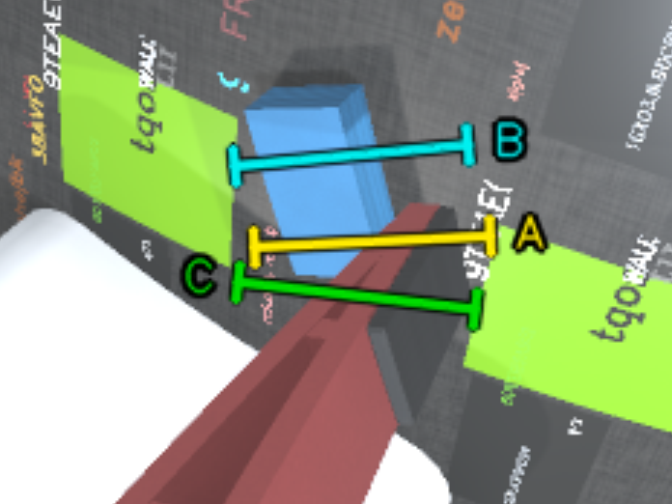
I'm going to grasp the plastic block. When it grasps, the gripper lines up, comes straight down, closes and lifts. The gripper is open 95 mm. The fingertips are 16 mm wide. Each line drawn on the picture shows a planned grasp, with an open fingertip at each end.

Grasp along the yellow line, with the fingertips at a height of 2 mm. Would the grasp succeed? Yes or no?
Yes
